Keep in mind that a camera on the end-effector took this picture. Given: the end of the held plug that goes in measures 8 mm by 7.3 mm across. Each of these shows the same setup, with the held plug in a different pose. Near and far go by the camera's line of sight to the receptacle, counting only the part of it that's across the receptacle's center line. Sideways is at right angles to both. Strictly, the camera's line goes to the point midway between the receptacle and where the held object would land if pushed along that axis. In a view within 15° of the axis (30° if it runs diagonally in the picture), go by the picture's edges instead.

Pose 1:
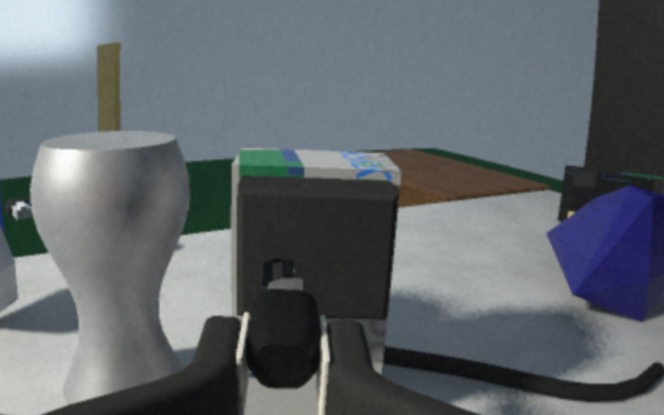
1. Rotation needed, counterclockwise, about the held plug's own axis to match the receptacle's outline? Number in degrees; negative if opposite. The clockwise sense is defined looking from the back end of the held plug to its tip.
0
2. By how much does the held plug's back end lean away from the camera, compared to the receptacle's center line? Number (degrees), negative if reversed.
-2
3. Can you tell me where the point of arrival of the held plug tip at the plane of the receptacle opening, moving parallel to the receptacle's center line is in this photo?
[285, 277]

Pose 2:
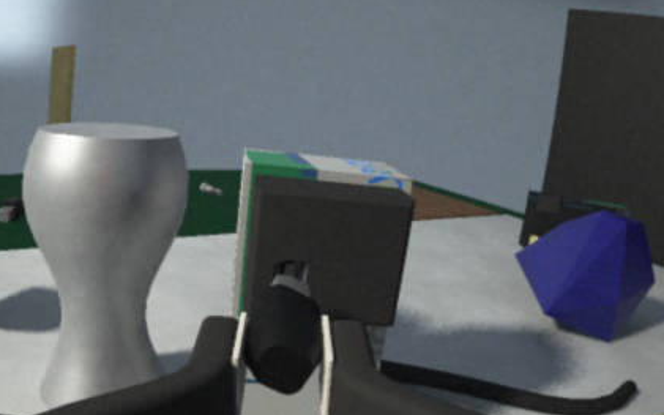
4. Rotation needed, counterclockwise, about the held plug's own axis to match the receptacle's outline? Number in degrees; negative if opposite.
+23
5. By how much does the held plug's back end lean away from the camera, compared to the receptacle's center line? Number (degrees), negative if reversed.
+1
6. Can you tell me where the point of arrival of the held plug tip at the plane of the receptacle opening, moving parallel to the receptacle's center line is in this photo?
[283, 279]

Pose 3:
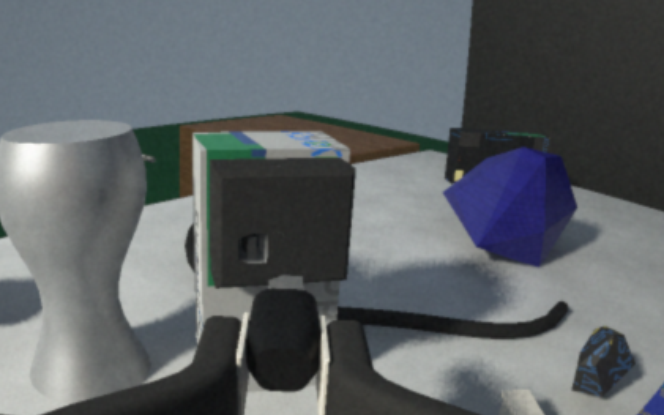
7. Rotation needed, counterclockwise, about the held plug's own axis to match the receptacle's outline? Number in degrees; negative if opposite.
0
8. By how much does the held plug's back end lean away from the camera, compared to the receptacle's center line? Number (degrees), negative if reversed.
-9
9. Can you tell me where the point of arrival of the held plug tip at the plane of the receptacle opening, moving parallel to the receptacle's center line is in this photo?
[261, 246]

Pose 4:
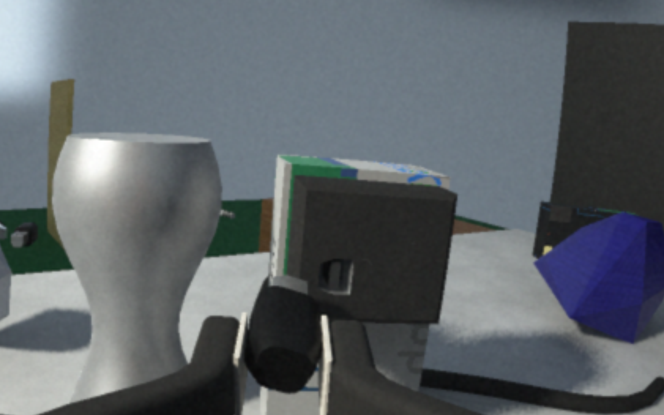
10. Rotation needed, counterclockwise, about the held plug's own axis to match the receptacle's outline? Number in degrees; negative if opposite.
+14
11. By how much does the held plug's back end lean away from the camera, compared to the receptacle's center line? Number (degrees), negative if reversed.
+2
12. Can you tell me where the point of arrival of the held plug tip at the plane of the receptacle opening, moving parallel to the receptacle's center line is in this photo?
[283, 285]

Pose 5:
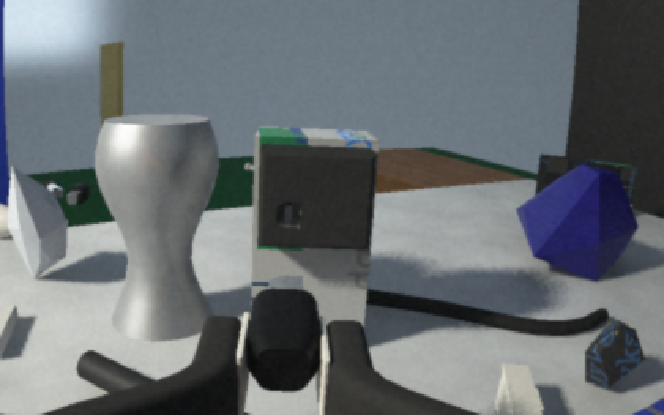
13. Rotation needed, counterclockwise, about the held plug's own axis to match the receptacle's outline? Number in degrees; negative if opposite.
0
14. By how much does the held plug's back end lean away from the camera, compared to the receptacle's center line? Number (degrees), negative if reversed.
0
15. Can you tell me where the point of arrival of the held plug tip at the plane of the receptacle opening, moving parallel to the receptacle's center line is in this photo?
[288, 214]
